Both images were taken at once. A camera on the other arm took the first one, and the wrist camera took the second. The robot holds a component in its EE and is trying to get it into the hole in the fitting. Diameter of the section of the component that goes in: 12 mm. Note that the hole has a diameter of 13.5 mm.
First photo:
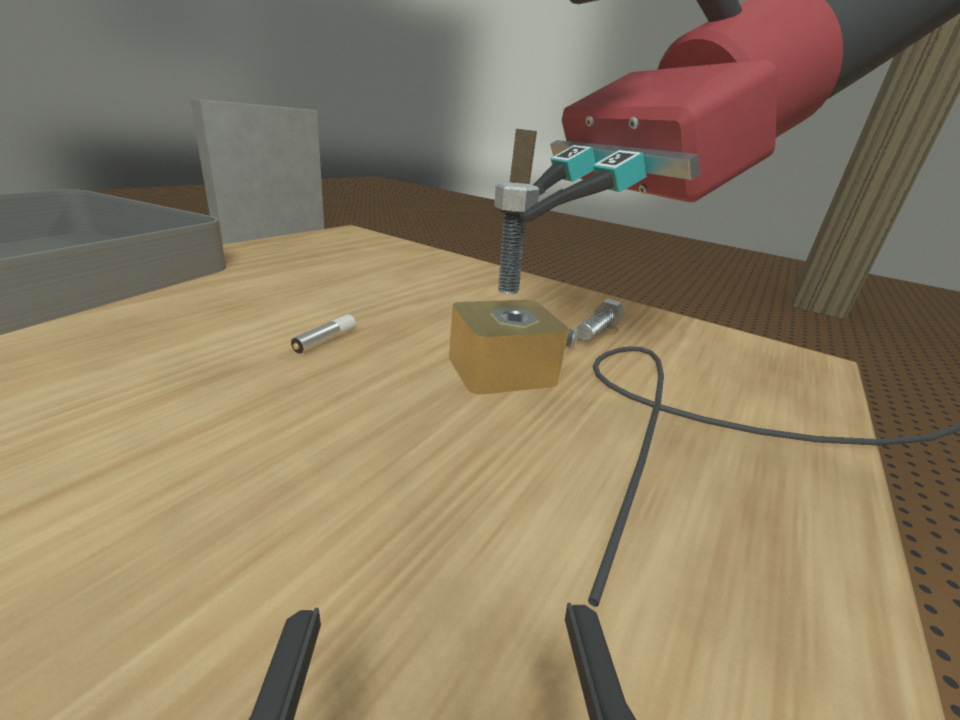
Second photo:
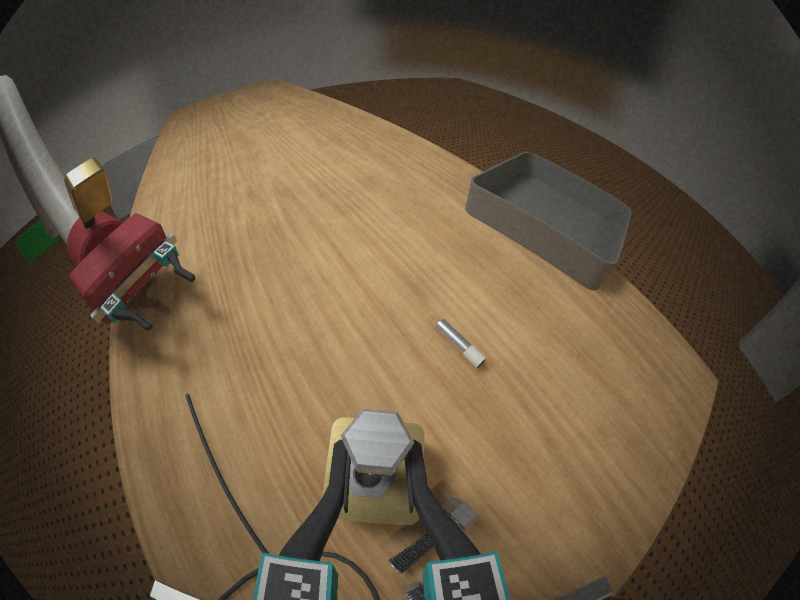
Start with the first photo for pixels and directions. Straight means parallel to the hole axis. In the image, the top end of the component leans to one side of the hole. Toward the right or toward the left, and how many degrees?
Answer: Toward the left, 2.4°
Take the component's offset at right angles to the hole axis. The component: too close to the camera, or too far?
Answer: Too far
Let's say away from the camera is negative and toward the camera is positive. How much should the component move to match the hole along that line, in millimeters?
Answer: +2.4 mm
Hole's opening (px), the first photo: (515, 316)
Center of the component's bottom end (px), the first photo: (508, 291)
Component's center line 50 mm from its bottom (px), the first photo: (516, 194)
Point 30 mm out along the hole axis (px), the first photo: (522, 262)
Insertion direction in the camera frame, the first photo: [-0.10, 0.88, 0.46]
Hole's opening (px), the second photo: (368, 474)
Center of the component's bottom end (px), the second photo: (377, 465)
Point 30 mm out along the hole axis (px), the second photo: (364, 468)
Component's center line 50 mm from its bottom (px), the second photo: (377, 441)
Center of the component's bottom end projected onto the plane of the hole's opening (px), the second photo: (378, 468)
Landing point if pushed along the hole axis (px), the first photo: (505, 313)
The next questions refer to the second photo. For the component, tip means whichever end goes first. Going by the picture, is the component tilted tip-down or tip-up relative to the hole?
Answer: tip-down
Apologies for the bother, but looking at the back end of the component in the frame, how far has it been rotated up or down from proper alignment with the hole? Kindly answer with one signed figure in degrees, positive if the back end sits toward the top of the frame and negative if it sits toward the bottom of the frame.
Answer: +2.0°
